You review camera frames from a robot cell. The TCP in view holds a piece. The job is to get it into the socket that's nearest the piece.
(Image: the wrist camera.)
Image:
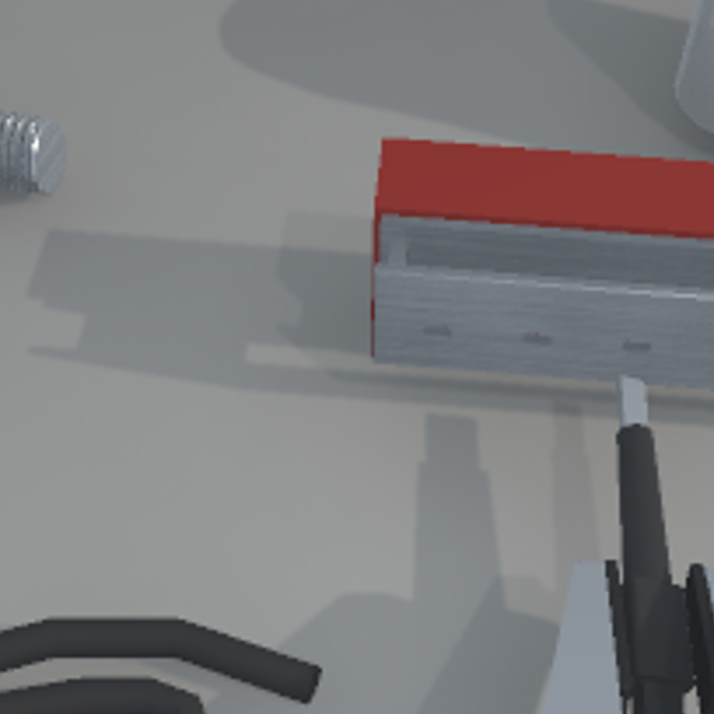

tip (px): x=630, y=381
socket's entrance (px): x=636, y=347
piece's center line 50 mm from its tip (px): x=650, y=618
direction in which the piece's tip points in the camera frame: [0.04, -0.87, 0.50]
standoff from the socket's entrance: 3 mm
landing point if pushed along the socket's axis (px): x=629, y=368
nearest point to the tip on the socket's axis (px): x=637, y=360
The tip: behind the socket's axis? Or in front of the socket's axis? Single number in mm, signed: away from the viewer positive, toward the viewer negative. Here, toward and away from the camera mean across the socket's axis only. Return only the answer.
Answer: 5
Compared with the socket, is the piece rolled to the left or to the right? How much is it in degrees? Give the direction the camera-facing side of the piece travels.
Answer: Hard to tell from this view: somewhere between 1.0 degrees right and 44.0 degrees right. A closer look or another angle would help.
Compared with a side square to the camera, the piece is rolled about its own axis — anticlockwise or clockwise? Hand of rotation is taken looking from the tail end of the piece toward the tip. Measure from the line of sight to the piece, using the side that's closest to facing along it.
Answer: clockwise
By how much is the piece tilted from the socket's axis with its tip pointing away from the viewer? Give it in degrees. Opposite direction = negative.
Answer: -2.0
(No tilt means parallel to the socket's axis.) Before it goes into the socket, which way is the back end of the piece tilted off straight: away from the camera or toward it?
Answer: The back end is tilted 2.0° away from the camera.
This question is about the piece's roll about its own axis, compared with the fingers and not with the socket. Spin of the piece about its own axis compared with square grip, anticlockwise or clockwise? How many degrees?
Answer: Unclear from this view: probably between 55.0 degrees clockwise and 13.0 degrees clockwise. I'd look again from closer, or from another side.
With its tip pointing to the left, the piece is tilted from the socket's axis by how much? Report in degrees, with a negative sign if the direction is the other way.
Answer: 1.5
